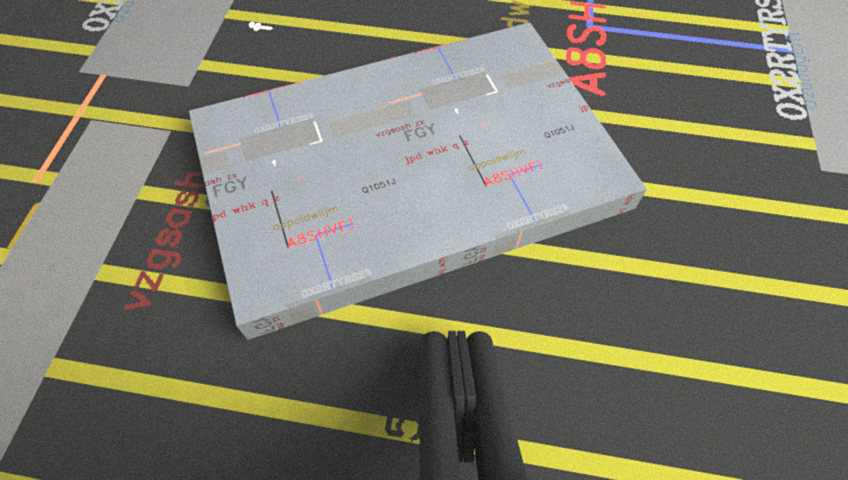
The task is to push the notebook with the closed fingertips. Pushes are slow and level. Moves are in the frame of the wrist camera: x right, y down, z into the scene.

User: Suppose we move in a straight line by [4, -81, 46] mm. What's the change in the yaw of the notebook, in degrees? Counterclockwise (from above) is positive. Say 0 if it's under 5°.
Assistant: 20

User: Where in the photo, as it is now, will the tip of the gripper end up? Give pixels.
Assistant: [459, 114]

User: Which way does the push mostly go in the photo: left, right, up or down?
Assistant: up

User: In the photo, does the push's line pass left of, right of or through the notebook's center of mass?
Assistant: Right of it
